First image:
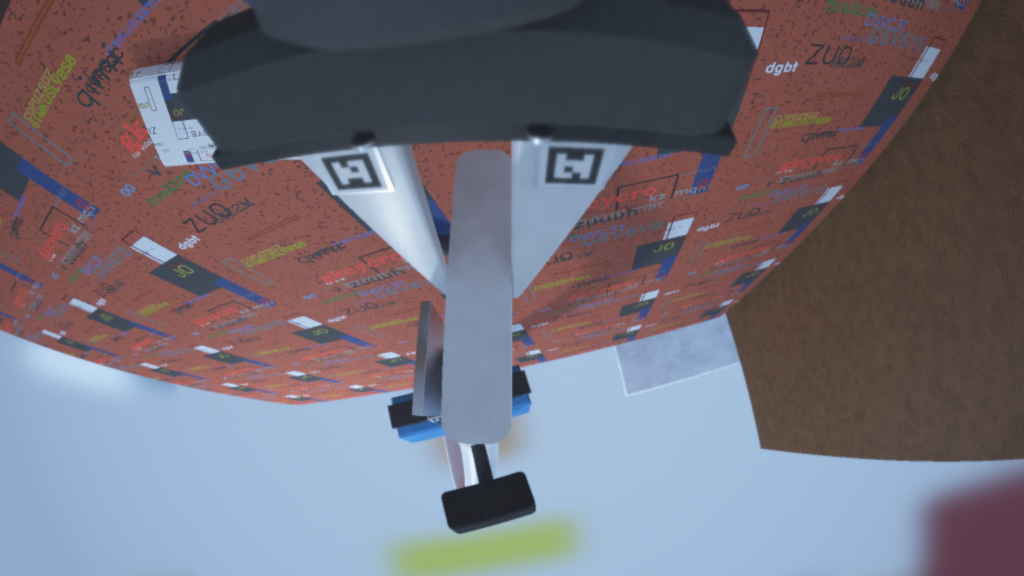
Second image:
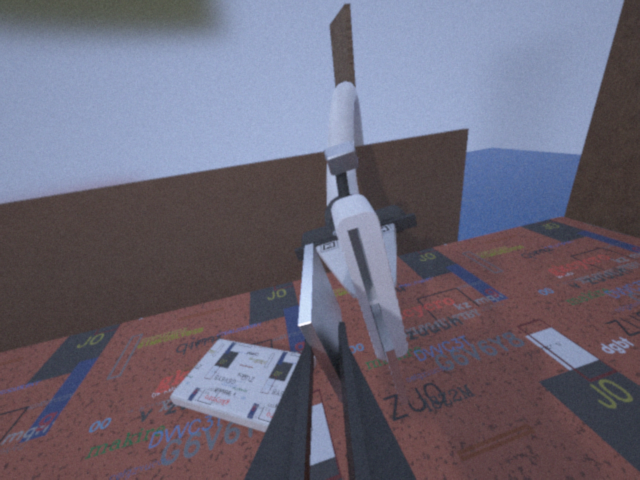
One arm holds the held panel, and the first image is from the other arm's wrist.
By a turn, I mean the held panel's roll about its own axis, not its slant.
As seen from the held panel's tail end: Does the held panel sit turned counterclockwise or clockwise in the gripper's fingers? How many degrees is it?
Counterclockwise, 18°

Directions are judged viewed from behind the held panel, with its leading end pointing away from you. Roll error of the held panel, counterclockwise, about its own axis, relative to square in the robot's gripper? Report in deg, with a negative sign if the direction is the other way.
18

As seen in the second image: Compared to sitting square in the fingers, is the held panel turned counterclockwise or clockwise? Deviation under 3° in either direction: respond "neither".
Counterclockwise

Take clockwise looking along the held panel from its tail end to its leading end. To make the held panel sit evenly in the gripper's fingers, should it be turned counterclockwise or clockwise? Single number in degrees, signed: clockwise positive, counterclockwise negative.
18
